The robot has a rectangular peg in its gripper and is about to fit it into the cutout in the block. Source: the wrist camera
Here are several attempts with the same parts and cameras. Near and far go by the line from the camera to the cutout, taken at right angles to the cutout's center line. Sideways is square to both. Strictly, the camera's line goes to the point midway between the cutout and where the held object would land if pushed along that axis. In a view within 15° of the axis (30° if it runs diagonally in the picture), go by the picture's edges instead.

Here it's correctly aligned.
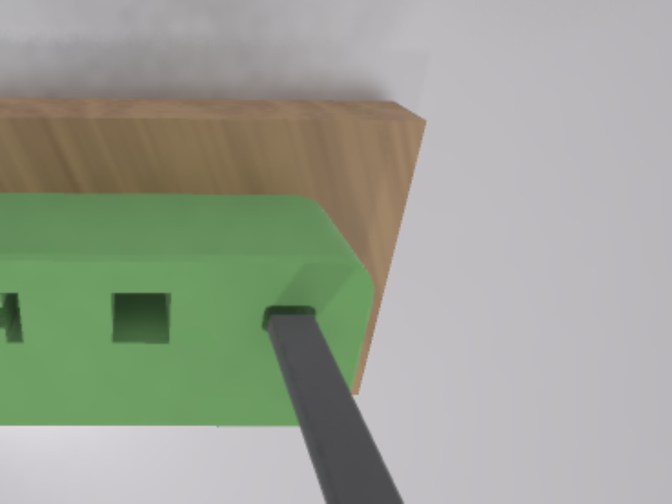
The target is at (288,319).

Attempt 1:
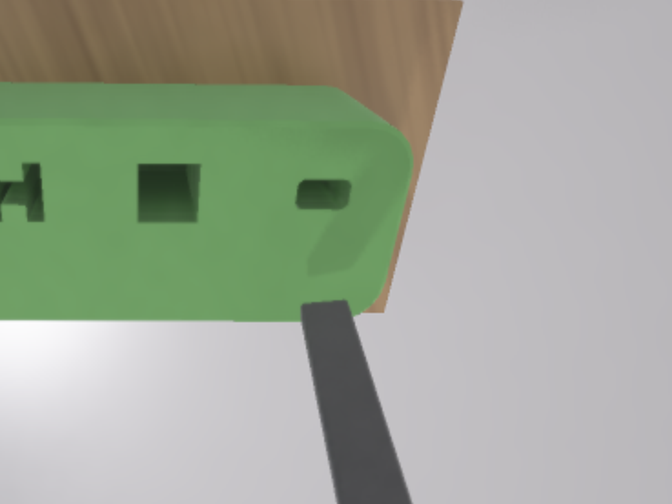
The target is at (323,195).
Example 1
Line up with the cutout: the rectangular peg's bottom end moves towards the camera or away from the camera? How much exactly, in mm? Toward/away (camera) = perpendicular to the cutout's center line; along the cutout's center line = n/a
Towards, 18.1 mm
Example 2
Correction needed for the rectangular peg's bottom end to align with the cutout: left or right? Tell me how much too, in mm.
Right, 12.1 mm

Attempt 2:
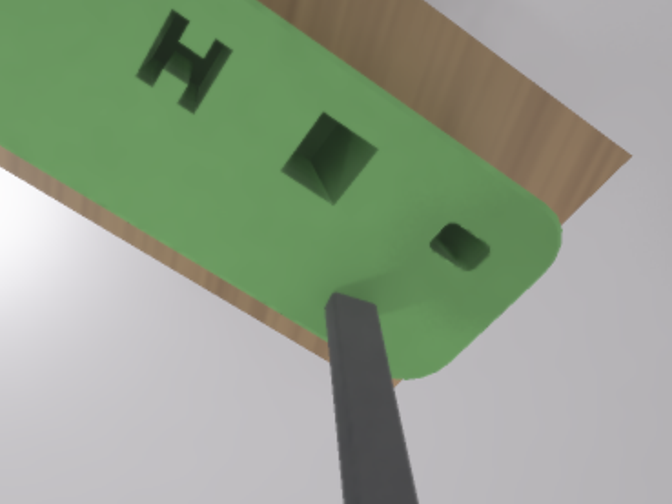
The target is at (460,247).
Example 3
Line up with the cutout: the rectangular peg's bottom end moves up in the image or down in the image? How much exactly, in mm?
Up, 13.8 mm
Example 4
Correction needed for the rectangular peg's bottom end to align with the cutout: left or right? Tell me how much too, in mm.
Right, 19.5 mm
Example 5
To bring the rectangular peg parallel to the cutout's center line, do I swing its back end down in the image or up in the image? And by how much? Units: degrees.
Up, 8 deg

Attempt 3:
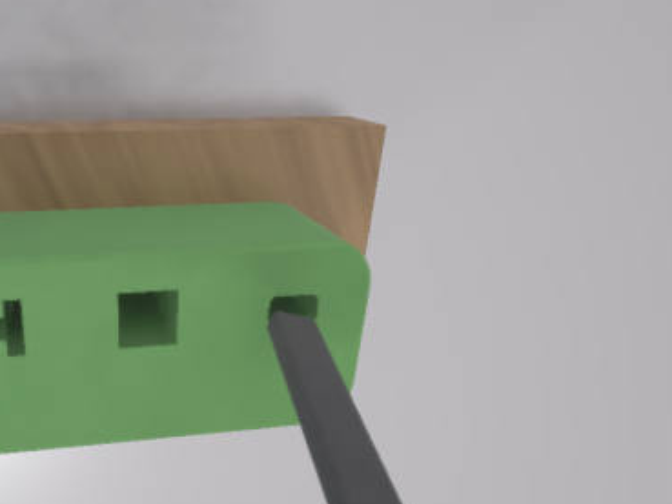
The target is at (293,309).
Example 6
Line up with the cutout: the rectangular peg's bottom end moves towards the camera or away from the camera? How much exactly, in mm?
Towards, 0.2 mm
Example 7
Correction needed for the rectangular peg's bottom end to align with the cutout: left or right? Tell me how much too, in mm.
Right, 2.6 mm
